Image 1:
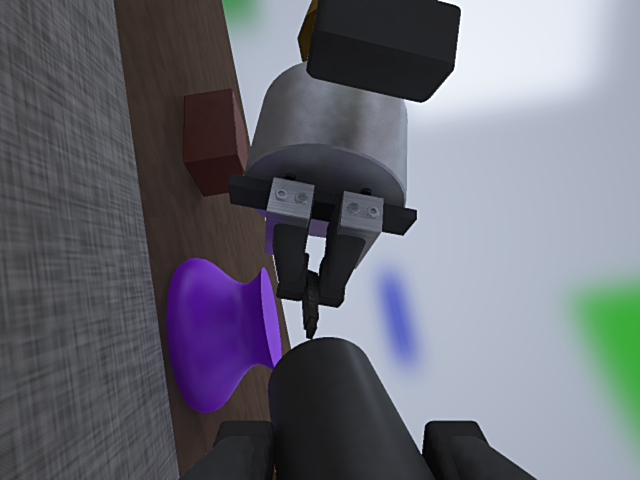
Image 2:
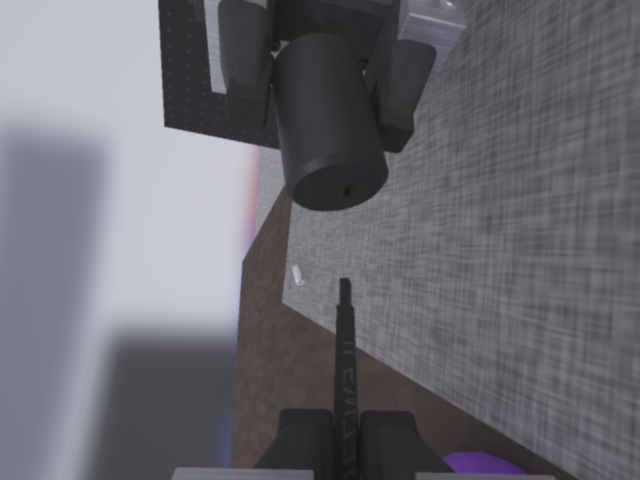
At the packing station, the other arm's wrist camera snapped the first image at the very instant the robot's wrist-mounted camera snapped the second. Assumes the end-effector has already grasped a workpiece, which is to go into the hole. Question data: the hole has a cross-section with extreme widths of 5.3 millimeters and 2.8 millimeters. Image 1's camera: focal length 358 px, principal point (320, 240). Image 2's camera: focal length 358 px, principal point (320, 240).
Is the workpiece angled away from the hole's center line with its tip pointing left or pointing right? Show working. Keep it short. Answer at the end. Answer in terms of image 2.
Tip at (345, 280)
30 mm back along its center line: (346, 420)
If it were straight, that would be at (371, 418)
The difference has a component of 24.3 px left
At about 4.81 px/mm, that's 24.3 / 4.81 = 5.1 mm
Its back end leans asin(5.1 / 30) = 10° that way, so its tip points right
Final answer: right
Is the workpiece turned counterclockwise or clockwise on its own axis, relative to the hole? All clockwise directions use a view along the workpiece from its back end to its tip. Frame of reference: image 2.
counterclockwise
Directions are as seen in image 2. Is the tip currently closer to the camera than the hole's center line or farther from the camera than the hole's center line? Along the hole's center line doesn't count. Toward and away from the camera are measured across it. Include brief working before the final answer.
Image 2: tip at (345, 280), hole at (348, 192)
Image 1: tip at (311, 333), hole at (308, 385)
Let g be the gap along the axis, d the offset away from image 2's camera, and s the offset to the right in image 2
s ≈ -5.0 mm
In image 2 it looks 20.2 mm out along the axis: 0.88 g + 0.48 d + 0.01 s = 20.2
In image 1 it looks 14.9 mm out along the axis: 0.64 g - 0.65 d + 0.4 s = 14.9
Solving: g = 24.2 mm, d = -2.2 mm
Final answer: closer
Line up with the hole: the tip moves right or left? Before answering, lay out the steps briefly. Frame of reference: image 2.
Tip at (345, 280), hole at (348, 192)
Gap along the axis ≈ 24.3 mm
Pushed straight in, it lands at (329, 192)
Its miss has a component of 18.9 px left
Scale that way ≈ 3.77 px/mm
Offset = 18.9 / 3.77 = 5.0 mm
Final answer: right
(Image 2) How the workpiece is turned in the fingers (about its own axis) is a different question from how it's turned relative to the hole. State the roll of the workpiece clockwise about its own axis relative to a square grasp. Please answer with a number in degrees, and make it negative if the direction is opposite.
-12
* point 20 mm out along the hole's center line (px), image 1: (297, 343)
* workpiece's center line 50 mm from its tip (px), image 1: (309, 280)
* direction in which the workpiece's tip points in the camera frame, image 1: [0.04, 0.24, -0.97]
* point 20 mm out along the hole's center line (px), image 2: (363, 261)
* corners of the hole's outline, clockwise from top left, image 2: (346, 186), (356, 186), (350, 197), (341, 197)
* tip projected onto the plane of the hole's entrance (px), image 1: (328, 382)
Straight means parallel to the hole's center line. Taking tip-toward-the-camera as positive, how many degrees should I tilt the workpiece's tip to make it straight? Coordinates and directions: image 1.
-5 degrees
